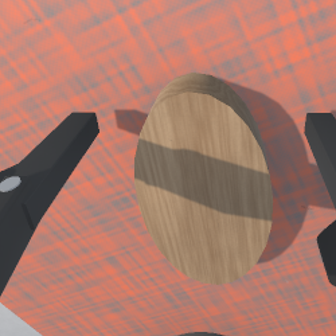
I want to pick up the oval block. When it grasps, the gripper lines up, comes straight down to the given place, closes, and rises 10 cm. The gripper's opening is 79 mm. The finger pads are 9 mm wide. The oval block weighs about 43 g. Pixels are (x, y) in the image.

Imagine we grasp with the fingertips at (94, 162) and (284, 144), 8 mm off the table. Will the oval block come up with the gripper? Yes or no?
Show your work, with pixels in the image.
Way in: clear.
The fingers overlap it by 7 mm from their tips.
Width at the pads: 51 mm
Once gripped, the pads press on it about 10° from head-on.
Weight: about 43 g
Center of mass: (206, 190), 21 mm horizontally from the middle of where it's gripped
The pads can hold that.
Answer: Yes
